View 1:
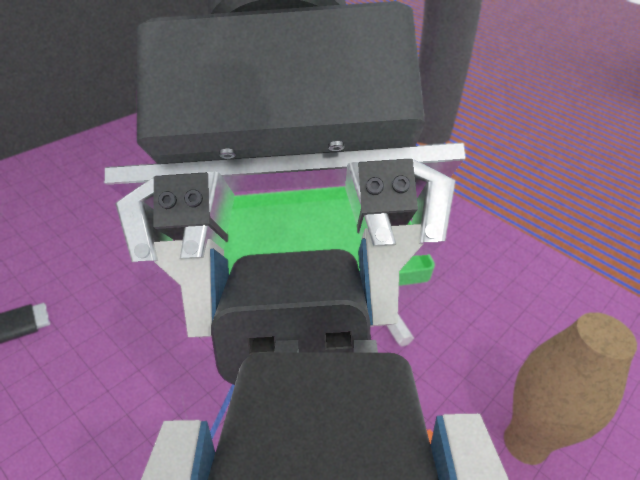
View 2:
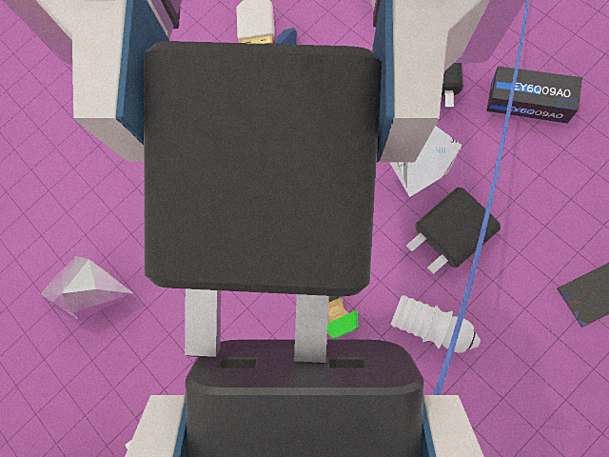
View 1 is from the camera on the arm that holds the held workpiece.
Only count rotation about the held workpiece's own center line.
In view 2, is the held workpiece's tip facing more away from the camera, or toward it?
away
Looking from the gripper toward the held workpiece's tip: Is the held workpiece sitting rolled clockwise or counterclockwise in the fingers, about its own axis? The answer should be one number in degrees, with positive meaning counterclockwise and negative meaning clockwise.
0
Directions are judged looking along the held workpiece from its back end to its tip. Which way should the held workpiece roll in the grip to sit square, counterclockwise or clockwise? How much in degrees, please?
0°
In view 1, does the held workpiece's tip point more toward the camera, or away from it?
away
